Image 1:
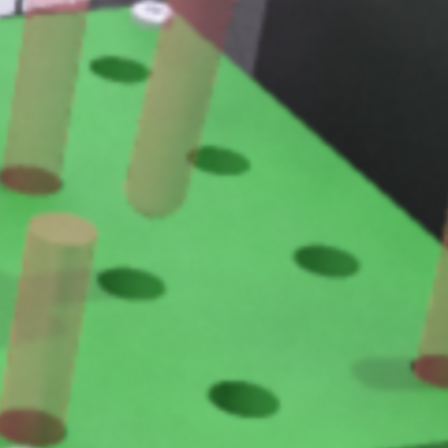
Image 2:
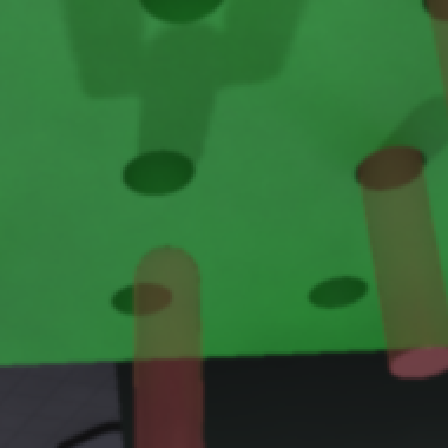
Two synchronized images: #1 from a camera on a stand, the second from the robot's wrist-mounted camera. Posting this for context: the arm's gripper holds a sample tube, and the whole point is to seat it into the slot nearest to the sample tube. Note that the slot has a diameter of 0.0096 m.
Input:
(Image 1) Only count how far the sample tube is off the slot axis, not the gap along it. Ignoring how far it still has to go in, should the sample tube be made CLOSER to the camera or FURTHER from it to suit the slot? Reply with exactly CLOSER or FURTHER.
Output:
CLOSER

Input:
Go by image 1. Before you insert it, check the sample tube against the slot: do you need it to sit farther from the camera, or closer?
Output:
Closer

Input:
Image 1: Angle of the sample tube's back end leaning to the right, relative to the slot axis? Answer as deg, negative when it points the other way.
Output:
+3

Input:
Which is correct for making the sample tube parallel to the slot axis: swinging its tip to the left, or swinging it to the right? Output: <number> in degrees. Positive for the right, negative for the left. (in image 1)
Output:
+3

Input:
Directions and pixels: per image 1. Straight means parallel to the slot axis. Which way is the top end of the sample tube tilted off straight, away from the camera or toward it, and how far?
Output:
Toward the camera, 4 degrees

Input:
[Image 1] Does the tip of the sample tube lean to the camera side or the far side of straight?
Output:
It leans to the far side, by 4°.
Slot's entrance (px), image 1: (131, 284)
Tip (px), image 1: (150, 213)
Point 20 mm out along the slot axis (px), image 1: (154, 154)
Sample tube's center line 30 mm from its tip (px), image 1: (195, 22)
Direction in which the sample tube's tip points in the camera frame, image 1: [-0.12, 0.82, 0.56]
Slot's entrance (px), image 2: (158, 173)
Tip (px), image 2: (167, 251)
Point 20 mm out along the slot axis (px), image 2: (174, 310)
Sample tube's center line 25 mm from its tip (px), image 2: (169, 429)
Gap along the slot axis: 10.9 mm
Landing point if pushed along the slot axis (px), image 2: (159, 178)
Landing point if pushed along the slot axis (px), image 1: (137, 282)

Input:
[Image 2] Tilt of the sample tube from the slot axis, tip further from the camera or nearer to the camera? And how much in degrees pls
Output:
Further, 1°
